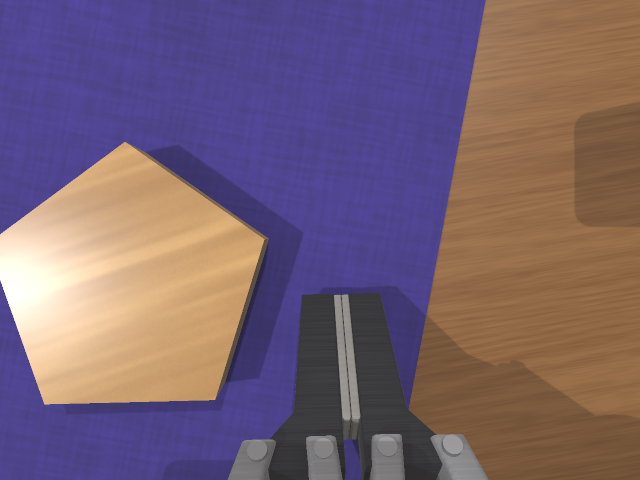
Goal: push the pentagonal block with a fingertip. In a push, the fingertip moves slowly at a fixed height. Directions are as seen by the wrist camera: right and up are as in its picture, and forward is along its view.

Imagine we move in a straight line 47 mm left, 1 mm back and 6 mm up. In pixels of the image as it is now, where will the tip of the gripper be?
(192, 289)

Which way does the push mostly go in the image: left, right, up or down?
left

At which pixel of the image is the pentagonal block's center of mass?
(138, 283)

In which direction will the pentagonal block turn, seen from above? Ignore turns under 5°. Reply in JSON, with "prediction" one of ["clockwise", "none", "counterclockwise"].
{"prediction": "none"}
